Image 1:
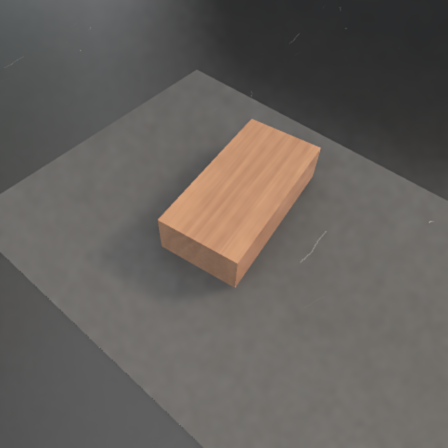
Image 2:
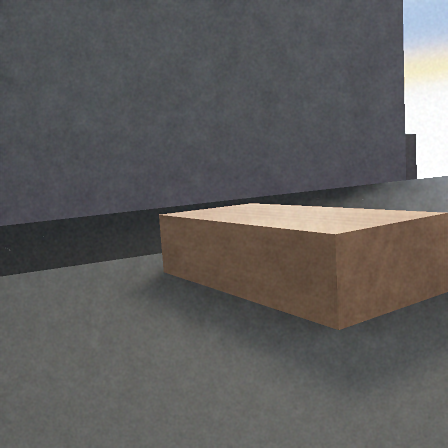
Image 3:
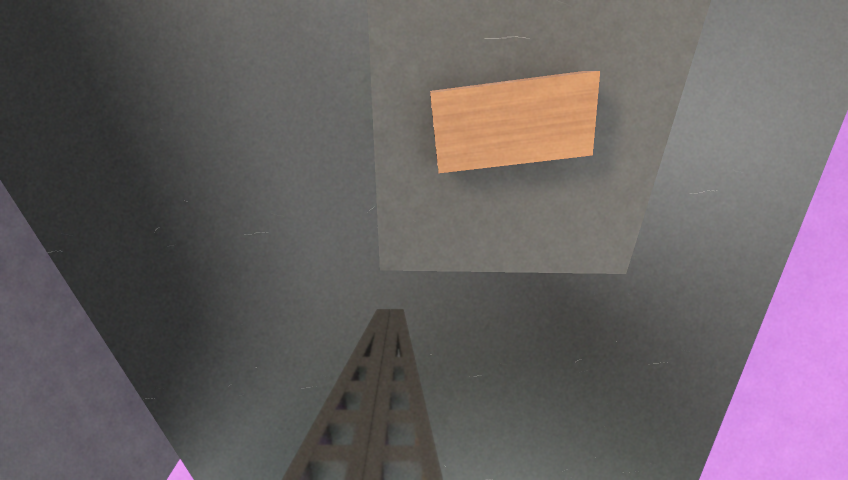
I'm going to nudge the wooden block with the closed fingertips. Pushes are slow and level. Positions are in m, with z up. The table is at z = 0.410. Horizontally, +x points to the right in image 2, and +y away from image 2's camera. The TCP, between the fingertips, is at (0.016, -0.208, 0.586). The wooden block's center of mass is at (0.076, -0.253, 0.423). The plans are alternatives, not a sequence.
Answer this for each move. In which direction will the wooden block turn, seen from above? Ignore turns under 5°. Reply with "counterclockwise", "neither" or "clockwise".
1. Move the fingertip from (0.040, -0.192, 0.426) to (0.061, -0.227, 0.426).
neither
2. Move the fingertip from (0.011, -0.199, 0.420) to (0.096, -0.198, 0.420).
clockwise
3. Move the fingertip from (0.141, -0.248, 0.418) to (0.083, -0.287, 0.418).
clockwise
